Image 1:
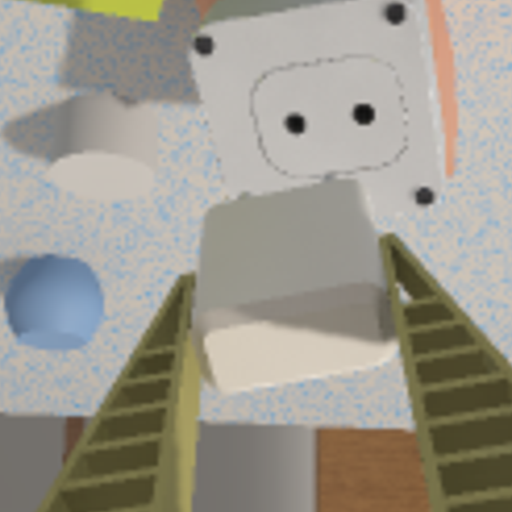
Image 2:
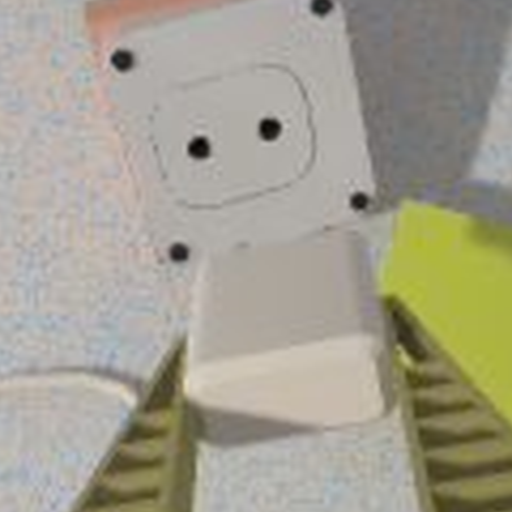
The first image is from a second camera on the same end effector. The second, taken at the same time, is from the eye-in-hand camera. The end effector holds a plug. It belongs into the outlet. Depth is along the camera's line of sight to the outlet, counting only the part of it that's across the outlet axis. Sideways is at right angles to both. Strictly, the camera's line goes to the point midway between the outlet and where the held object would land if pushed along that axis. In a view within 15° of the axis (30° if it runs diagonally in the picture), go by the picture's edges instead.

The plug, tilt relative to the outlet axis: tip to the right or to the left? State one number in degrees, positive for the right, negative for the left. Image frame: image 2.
11
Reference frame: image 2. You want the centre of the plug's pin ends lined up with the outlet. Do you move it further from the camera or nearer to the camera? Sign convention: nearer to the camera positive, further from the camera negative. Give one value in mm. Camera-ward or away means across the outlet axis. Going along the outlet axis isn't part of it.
8
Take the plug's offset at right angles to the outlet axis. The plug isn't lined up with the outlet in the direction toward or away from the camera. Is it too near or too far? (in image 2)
Too far
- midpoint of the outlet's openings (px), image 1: [329, 119]
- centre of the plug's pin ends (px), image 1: [287, 191]
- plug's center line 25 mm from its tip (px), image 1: [290, 242]
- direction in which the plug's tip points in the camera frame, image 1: [0.01, -0.53, 0.85]
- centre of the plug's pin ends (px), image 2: [284, 243]
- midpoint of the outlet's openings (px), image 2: [234, 138]
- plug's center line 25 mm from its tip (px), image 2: [286, 295]
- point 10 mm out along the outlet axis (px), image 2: [240, 149]
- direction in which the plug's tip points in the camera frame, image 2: [0.01, -0.53, 0.85]
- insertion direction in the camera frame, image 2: [-0.17, -0.46, 0.87]
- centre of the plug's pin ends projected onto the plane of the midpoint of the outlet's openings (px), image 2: [244, 169]
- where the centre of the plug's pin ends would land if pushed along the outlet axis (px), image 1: [321, 90]
